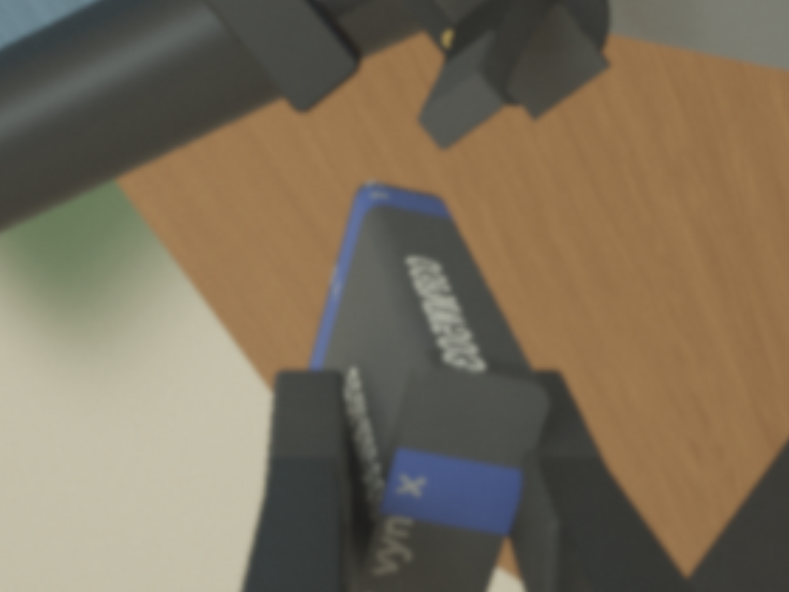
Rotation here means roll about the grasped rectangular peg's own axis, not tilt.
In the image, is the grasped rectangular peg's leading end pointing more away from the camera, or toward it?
away

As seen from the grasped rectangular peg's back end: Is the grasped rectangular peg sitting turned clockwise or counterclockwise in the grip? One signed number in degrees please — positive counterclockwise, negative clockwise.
-14

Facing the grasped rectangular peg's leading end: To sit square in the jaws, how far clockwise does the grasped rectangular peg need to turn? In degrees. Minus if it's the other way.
+14
